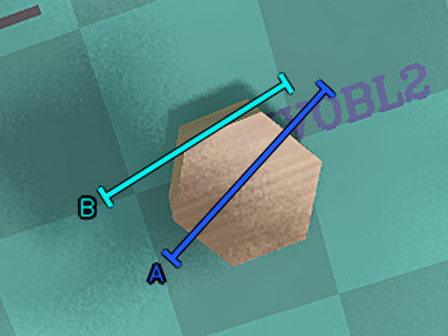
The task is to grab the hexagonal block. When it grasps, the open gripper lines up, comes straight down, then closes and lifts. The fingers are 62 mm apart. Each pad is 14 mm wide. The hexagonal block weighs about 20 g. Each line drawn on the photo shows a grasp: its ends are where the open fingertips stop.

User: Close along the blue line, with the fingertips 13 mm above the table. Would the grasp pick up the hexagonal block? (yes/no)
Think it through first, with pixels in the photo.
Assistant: Open fingertips: [171, 258] and [325, 88]
Way in: clear.
The fingers overlap it by 18 mm from their tips.
Width at the pads: 35 mm
Once gripped, the pads press on it head-on.
Weight: about 20 g
Center of mass: [240, 180], 1 mm horizontally from the middle of where it's gripped
The pads can hold that.
Answer: yes
